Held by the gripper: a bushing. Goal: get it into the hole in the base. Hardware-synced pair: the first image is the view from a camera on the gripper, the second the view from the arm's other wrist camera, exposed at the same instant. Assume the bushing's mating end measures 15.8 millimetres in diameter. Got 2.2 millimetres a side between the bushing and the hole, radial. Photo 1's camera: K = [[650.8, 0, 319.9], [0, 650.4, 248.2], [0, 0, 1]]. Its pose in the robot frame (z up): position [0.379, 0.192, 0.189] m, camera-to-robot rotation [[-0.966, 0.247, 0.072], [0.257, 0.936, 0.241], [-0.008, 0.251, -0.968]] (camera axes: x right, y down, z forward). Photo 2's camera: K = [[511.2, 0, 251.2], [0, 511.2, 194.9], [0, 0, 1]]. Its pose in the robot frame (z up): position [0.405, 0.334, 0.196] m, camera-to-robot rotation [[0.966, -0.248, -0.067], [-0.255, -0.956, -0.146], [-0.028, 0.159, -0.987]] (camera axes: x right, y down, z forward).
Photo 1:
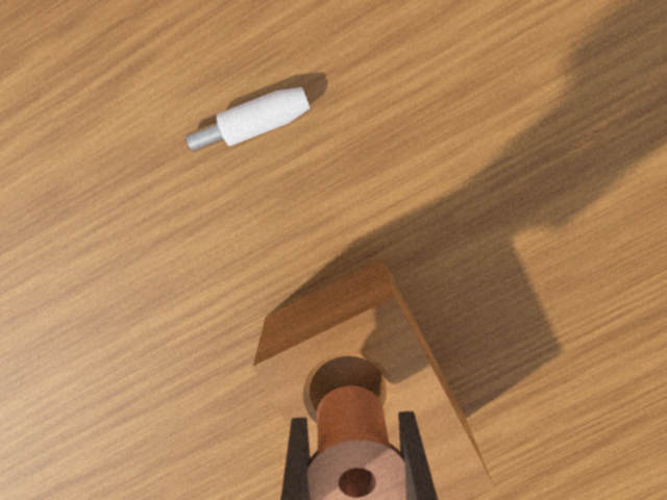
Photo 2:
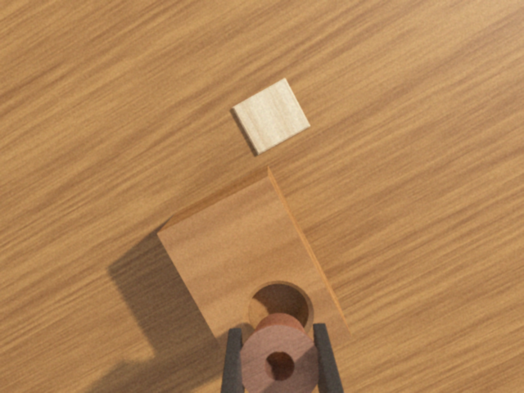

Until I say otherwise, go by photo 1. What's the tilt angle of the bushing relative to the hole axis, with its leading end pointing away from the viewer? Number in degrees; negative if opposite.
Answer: -7.7

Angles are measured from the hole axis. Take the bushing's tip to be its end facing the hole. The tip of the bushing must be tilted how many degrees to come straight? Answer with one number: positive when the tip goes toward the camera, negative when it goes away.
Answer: -7.7°

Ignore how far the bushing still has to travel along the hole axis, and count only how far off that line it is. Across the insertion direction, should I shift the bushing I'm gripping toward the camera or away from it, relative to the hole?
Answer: I should shift it away from the camera.

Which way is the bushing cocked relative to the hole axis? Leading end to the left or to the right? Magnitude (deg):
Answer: left, 1.1 degrees
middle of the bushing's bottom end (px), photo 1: (350, 414)
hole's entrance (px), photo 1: (348, 394)
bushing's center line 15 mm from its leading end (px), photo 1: (354, 457)
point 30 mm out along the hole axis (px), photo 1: (353, 460)
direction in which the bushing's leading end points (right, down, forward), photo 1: [-0.02, -0.38, 0.93]
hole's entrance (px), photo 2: (278, 314)
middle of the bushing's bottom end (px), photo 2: (279, 338)
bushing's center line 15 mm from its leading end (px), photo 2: (279, 355)
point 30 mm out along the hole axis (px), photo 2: (281, 357)
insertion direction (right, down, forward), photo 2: [0.03, -0.16, 0.99]
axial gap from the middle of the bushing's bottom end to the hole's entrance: 14 mm
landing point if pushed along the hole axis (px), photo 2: (278, 320)
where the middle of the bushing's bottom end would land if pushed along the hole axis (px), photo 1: (348, 387)

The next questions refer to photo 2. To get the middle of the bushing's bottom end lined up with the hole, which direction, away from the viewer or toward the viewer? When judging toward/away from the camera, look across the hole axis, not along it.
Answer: toward

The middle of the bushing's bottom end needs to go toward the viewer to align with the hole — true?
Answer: yes
